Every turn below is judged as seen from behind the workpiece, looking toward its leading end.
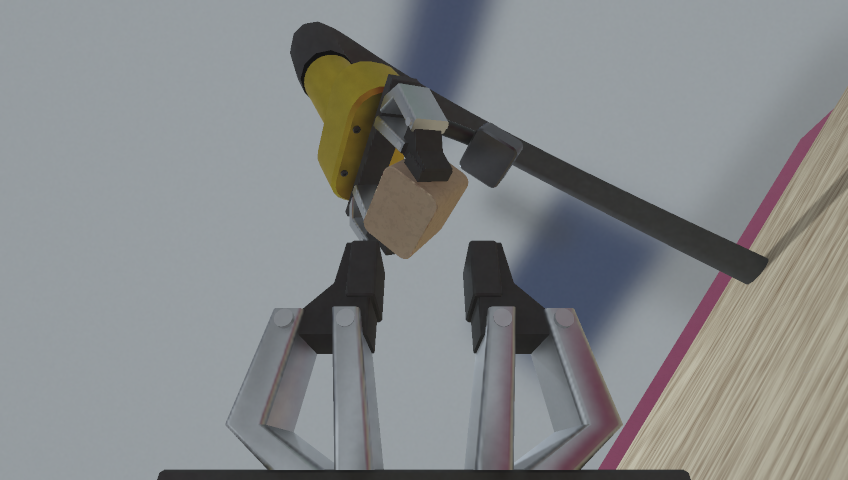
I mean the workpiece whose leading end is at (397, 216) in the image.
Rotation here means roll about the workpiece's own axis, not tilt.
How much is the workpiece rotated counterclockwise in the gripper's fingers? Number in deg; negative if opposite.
+2
